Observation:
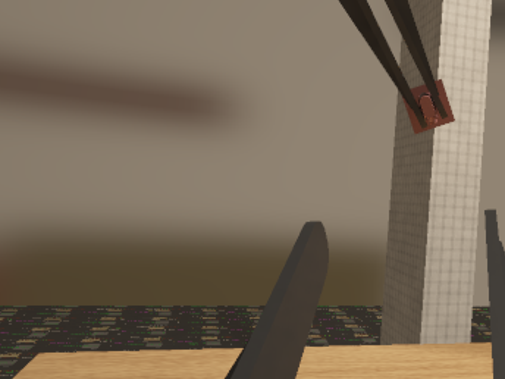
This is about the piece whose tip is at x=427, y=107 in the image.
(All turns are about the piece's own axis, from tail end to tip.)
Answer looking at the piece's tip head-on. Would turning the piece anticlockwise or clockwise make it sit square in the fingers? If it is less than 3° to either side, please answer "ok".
anticlockwise
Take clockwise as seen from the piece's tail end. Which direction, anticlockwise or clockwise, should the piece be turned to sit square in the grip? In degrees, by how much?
clockwise, 8°
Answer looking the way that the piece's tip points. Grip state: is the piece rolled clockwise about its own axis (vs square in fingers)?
no
